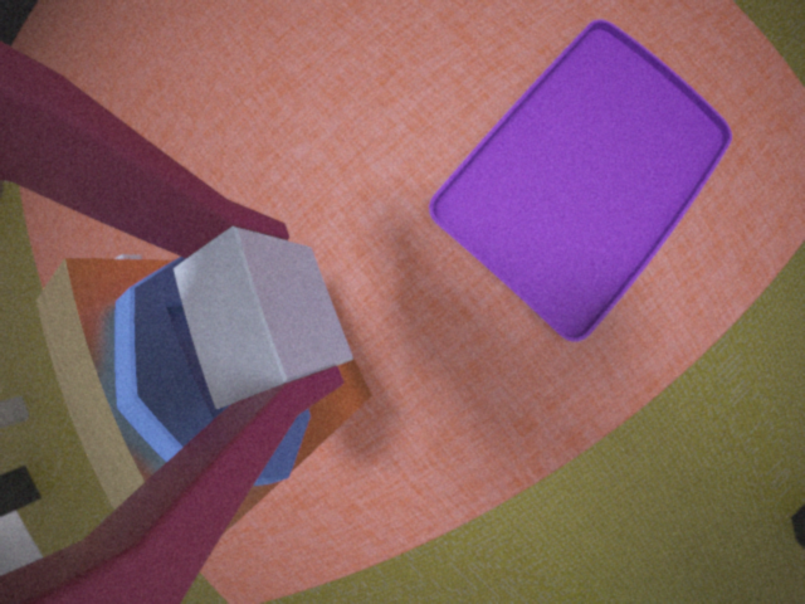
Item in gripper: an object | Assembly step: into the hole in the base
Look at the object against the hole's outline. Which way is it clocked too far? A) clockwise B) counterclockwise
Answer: A
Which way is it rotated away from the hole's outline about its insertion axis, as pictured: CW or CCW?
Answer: CW
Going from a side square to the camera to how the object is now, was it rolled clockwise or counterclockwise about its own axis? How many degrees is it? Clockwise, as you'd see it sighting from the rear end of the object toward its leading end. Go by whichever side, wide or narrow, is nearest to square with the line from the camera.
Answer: Clockwise, 13.3 degrees
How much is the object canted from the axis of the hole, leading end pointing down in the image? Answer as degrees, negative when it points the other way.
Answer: -2.8
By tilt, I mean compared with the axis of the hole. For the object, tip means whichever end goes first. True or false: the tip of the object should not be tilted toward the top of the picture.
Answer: True
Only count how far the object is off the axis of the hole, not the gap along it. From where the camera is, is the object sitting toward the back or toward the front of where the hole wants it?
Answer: front
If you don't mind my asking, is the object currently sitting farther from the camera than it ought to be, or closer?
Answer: closer
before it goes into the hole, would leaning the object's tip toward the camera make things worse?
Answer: no
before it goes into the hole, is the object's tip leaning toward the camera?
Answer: no
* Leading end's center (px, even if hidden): (236, 333)
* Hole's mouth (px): (231, 353)
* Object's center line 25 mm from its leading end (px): (298, 301)
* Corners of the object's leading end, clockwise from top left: (174, 272), (255, 278), (291, 381), (215, 406)
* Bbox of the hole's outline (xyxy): [168, 298, 285, 426]
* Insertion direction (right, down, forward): [-0.87, 0.44, 0.23]
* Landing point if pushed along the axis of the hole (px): (193, 359)
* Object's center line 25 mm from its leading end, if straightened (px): (297, 297)
